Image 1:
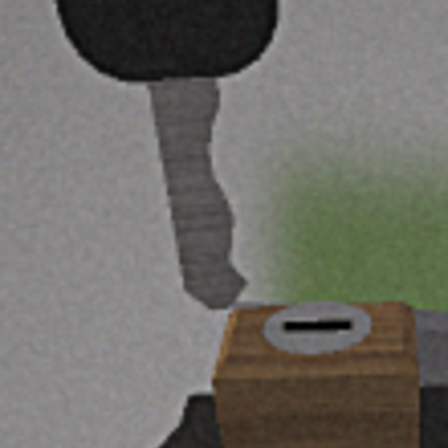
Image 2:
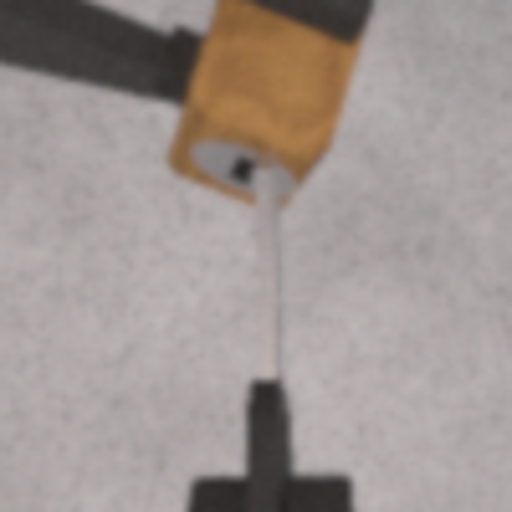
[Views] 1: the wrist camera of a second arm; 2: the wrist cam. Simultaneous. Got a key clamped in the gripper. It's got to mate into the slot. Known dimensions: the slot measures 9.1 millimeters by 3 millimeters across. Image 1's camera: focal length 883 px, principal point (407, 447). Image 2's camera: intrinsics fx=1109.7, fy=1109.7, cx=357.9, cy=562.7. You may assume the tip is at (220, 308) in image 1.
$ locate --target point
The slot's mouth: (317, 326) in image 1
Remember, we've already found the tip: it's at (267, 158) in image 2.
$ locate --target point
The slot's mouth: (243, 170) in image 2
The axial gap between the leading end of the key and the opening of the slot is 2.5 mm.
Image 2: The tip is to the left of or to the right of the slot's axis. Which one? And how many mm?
right, 2.3 mm
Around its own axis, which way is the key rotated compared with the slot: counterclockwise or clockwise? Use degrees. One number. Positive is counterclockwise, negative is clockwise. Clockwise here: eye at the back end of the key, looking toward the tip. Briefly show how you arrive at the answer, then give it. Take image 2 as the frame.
Across its tip, its midline runs from (257, 159) to (276, 158)
Matched to the slot, that would run from (257, 157) to (276, 159)
So it's rolled about 18° counterclockwise
Answer: 18
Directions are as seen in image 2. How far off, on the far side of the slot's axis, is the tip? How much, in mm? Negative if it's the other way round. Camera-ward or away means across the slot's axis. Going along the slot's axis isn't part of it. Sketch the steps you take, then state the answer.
Image 2: tip at (267, 158), slot at (243, 170)
Image 1: tip at (220, 308), slot at (317, 326)
Let g be the gap along the axis, d the offset away from image 2's camera, and s the offset to the right in image 2
s ≈ 2.3 mm
In image 2 it looks -2.2 mm out along the axis: 0.93 g + 0.36 d = -2.2
In image 1 it looks -12.6 mm across the axis (right is positive): 1.0 d = -12.6
Solving: g = 2.5 mm, d = -12.6 mm
Answer: -12.6
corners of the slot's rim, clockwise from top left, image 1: (284, 322), (352, 319), (351, 330), (282, 333)
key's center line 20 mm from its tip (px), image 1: (193, 149)
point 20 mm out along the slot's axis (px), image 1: (304, 178)
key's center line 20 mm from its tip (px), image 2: (270, 322)
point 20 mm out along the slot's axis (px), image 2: (199, 312)
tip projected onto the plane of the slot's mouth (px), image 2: (273, 139)
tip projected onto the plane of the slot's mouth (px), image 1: (222, 325)
